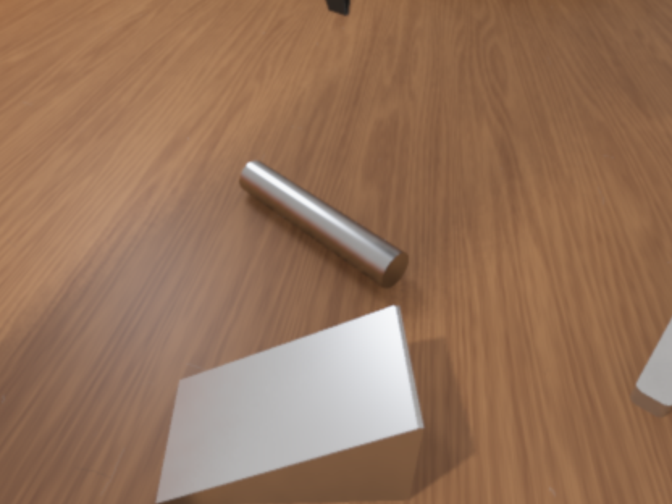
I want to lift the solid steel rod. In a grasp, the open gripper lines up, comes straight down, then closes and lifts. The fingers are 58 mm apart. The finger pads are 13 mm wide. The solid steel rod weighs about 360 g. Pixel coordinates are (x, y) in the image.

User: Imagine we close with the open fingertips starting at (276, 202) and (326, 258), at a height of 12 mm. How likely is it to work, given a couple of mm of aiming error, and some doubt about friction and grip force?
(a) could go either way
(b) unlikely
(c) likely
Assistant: b
